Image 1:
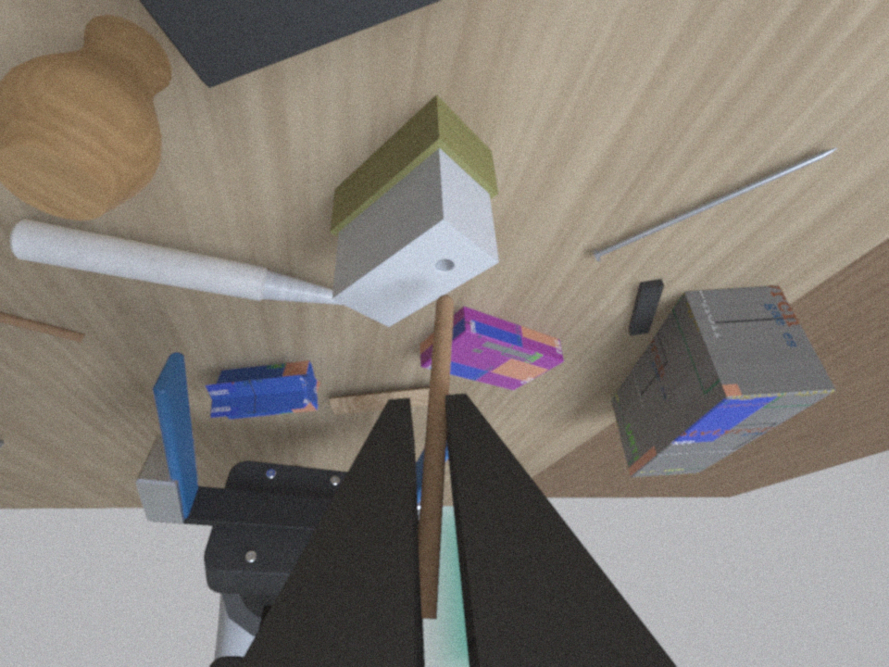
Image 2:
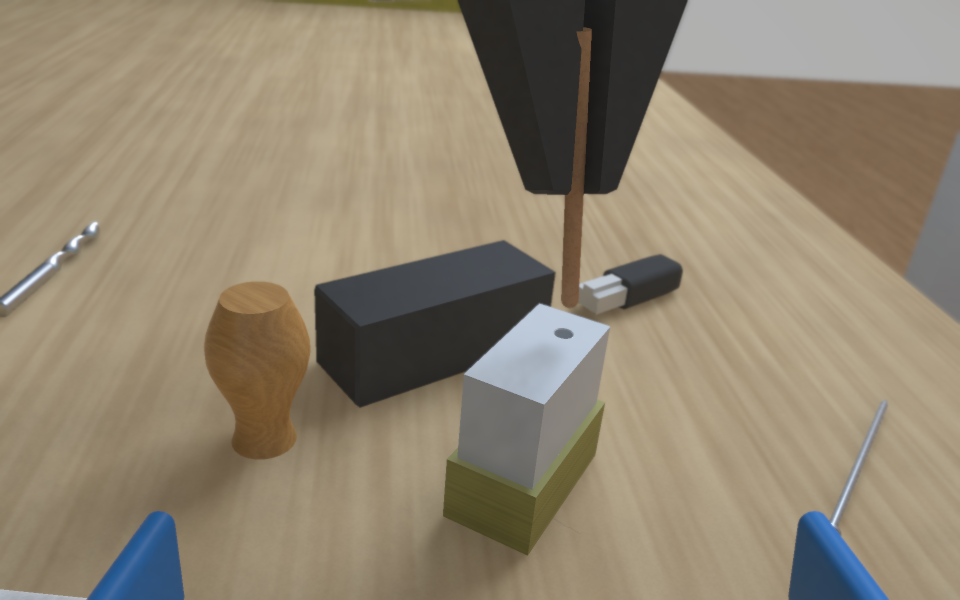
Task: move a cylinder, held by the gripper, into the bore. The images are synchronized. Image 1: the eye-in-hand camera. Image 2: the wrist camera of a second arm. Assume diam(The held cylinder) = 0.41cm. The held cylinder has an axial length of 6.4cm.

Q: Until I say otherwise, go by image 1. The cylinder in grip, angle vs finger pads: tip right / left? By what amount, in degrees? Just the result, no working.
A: Right, 8°
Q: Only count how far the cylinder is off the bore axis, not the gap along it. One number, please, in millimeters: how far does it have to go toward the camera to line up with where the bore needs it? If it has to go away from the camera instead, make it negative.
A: +1.2 mm
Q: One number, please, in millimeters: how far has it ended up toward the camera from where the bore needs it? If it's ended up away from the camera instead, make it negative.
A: -1.2 mm
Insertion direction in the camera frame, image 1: [-0.05, -0.85, 0.52]
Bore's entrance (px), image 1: [444, 266]
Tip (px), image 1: [445, 296]
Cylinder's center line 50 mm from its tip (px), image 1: [430, 526]
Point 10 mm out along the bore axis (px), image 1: [446, 299]
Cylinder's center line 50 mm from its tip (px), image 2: [578, 98]
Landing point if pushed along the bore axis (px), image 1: [443, 269]
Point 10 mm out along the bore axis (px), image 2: [568, 297]
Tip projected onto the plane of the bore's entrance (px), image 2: [565, 336]
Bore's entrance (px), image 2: [563, 333]
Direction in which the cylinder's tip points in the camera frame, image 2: [0.02, 0.86, 0.51]
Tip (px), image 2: [569, 306]
